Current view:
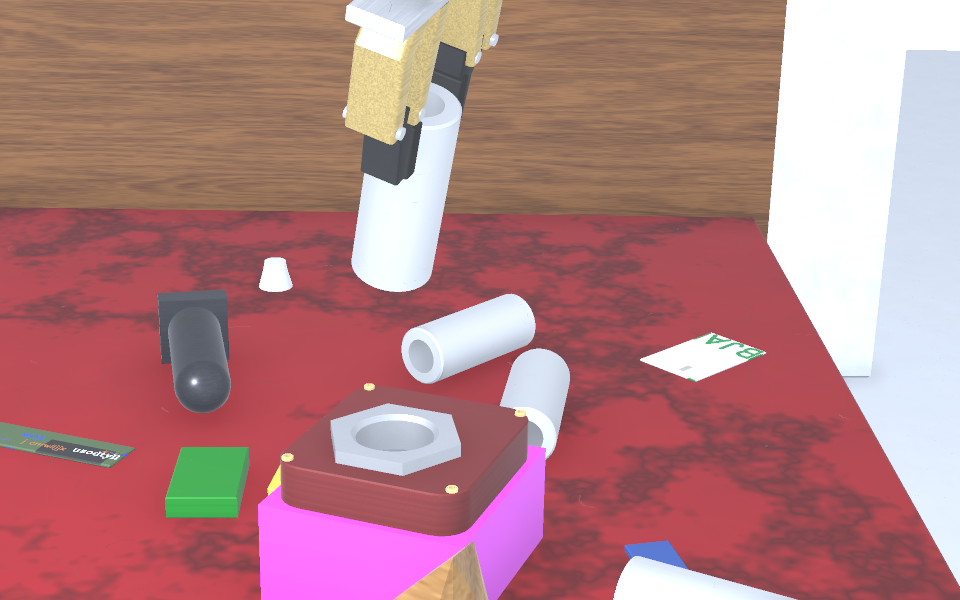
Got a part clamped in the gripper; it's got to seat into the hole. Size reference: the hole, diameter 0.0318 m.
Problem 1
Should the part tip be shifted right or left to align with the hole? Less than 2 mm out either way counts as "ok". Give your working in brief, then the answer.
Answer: Tip at [391, 265], hole at [394, 432]
Gap along the axis ≈ 73.8 mm
Pushed straight in, it lands at [391, 439]
Its miss has a component of 3.0 px left
Scale that way ≈ 2.49 px/mm
Offset = 3.0 / 2.49 = 1.2 mm
Answer: ok

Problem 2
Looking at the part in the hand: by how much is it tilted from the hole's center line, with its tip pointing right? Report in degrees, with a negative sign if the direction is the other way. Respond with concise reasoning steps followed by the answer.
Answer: Tip at [391, 265]
30 mm back along its center line: [402, 203]
If it were straight, that would be at [391, 190]
The difference has a component of 10.4 px right
At about 2.67 px/mm, that's 10.4 / 2.67 = 3.9 mm
Its back end leans asin(3.9 / 30) = 7° that way, so its tip points left
Answer: -7

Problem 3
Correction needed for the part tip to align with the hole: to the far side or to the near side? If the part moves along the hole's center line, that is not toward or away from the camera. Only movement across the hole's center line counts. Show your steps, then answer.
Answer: Tip at [391, 265], hole at [394, 432]
Gap along the axis ≈ 73.8 mm
Pushed straight in, it lands at [391, 439]
Its miss has a component of 7.5 px to the near side
Scale that way ≈ 1.06 px/mm
Offset = 7.5 / 1.06 = 7.1 mm
Answer: far side

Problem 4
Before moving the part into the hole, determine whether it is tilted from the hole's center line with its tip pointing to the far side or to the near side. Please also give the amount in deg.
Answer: far side, 20 degrees

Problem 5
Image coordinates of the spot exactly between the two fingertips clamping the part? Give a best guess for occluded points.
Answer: [412, 143]

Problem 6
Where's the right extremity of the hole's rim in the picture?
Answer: [434, 432]

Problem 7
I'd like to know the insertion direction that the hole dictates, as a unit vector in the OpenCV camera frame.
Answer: [-0.02, 0.94, 0.35]

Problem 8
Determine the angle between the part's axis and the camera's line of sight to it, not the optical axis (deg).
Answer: 51 degrees
